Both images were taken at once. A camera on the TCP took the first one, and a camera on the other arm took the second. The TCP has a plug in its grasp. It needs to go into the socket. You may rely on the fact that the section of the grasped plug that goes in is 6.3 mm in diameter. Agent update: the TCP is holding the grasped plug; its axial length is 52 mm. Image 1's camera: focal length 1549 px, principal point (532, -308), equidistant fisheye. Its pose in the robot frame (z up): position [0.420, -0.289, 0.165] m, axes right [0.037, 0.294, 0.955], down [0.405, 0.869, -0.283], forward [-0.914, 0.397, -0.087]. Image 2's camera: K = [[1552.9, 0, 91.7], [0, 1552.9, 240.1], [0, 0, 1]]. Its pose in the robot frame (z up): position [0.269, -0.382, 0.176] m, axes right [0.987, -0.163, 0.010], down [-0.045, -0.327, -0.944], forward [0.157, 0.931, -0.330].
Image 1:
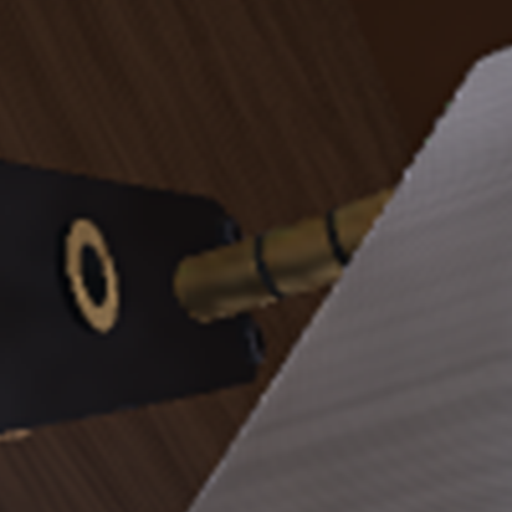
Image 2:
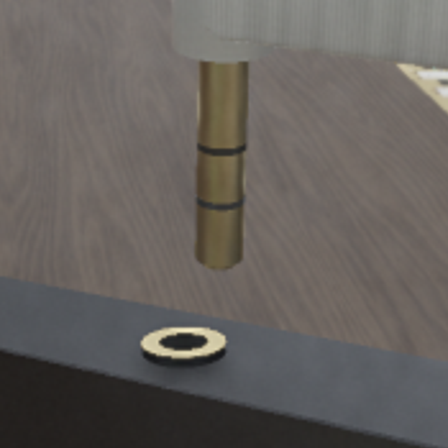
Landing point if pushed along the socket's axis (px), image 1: (86, 311)
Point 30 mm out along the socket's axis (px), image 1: (382, 216)
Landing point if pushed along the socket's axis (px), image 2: (220, 337)
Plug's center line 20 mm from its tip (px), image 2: (222, 121)
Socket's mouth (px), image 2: (183, 341)
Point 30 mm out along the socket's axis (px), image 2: (176, 121)
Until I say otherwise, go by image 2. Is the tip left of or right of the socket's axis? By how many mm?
4.9 mm right
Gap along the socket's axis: 10.5 mm
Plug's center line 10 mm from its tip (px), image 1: (279, 263)
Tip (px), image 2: (218, 262)
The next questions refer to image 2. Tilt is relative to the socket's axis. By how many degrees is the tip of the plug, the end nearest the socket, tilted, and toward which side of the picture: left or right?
2° to the left
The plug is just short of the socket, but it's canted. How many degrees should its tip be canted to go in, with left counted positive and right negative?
-2°
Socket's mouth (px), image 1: (92, 274)
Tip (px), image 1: (186, 293)
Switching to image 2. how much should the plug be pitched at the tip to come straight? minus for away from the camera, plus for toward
+9°
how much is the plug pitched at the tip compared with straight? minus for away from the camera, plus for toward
-9°
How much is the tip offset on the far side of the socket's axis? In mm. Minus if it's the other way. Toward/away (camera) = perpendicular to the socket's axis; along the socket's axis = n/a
1.2
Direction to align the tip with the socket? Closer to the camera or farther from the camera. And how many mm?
1.2 mm closer
